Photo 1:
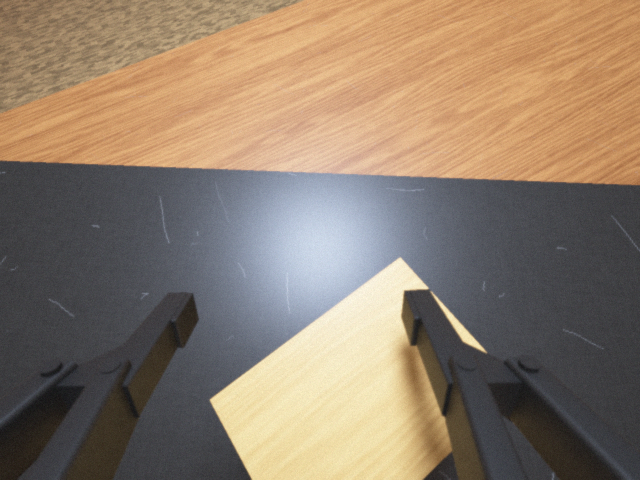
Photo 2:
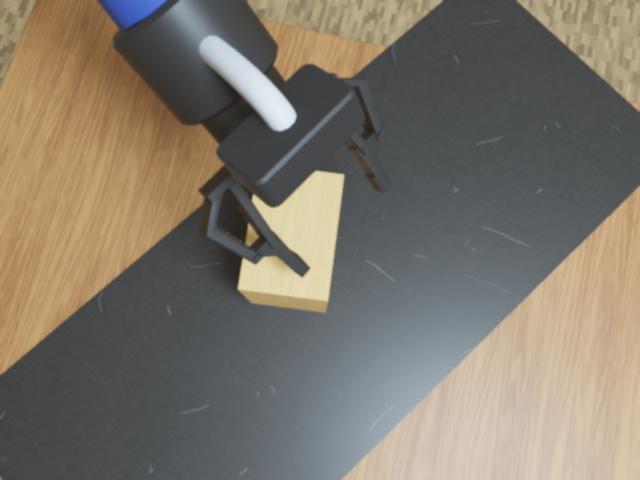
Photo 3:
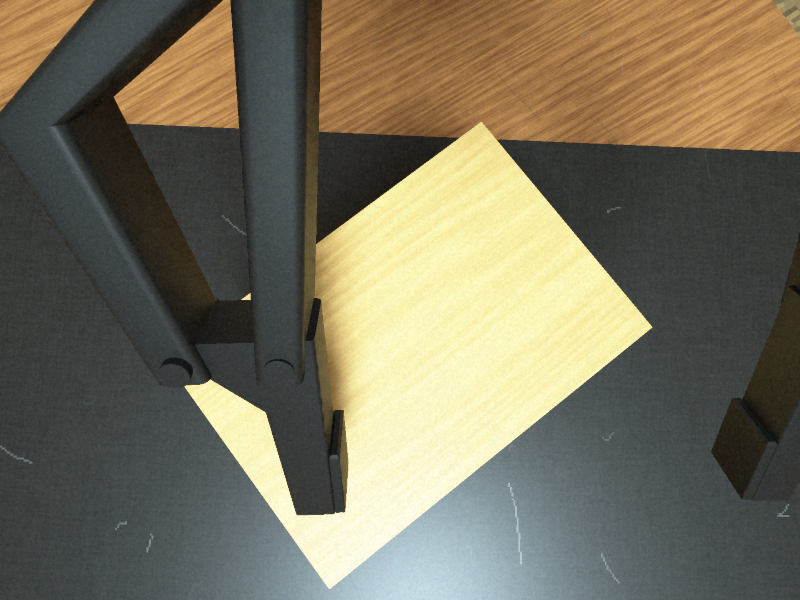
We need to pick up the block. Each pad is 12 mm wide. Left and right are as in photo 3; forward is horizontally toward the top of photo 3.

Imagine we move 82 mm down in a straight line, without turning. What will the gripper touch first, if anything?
The block
